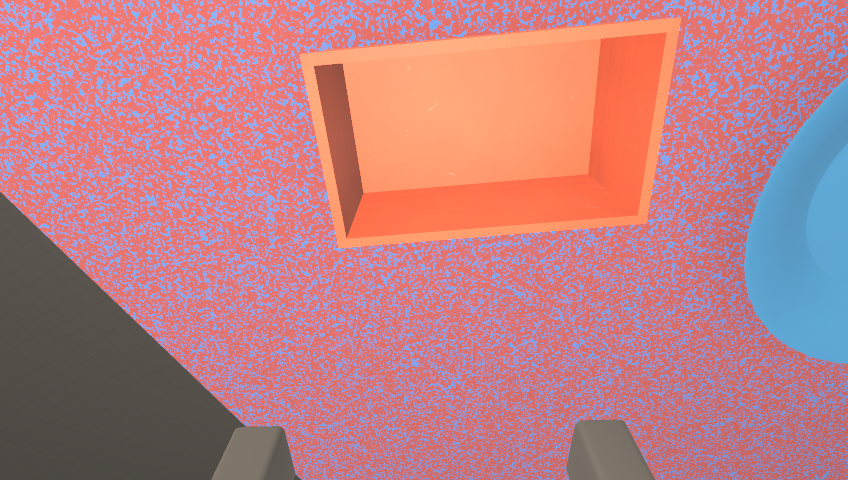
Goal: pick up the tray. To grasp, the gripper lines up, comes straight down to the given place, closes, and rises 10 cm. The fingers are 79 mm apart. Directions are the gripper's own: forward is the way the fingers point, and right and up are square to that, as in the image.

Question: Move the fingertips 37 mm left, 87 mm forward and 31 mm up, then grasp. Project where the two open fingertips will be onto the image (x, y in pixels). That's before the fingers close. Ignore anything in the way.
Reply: [252, 227] and [431, 223]

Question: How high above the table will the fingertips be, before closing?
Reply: 41 mm

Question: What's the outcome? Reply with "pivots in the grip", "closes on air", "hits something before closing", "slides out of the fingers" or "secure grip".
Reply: hits something before closing
